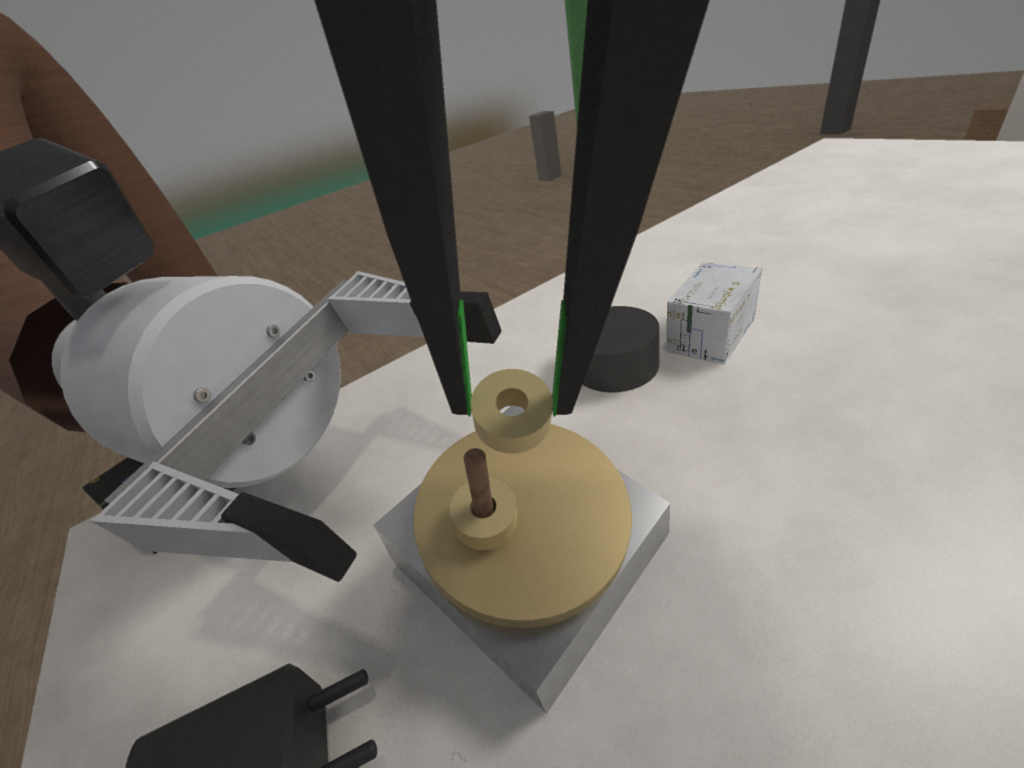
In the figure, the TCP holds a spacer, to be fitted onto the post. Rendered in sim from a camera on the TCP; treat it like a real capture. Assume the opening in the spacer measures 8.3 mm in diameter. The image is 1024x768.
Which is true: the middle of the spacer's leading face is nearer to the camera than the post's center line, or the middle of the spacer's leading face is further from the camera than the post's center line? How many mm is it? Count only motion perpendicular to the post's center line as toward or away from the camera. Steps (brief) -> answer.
Leading end at (512, 418), post at (474, 454)
Gap along the axis ≈ 5.8 mm
Pushed straight on, it lands at (513, 432)
Its miss has a component of 17.2 px further from the camera
Scale that way ≈ 2.96 px/mm
Offset = 17.2 / 2.96 = 5.8 mm
Final answer: Further, 5.8 mm
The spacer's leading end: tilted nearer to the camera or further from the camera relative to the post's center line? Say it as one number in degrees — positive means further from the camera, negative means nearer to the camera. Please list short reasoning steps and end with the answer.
Leading end at (512, 418)
10 mm back along its center line: (511, 398)
If it were straight, that would be at (510, 393)
The difference has a component of 5.1 px nearer to the camera
At about 2.94 px/mm, that's 5.1 / 2.94 = 1.7 mm
Its tail end leans asin(1.7 / 10) = 10° that way, so its leading end points further from the camera
Final answer: 10
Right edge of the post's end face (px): (480, 453)
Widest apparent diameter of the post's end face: 14 px
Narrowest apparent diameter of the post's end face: 11 px
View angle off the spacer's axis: 30°
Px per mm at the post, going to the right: 3.8
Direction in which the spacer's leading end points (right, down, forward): [0.01, 0.57, 0.82]
